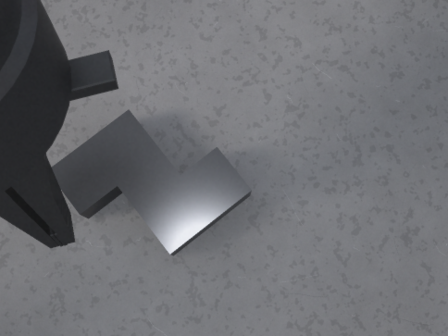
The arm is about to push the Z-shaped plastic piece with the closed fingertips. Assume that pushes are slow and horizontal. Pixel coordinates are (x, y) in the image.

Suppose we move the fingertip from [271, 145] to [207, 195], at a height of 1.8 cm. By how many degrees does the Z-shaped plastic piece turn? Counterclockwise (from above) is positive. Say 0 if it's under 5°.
-17
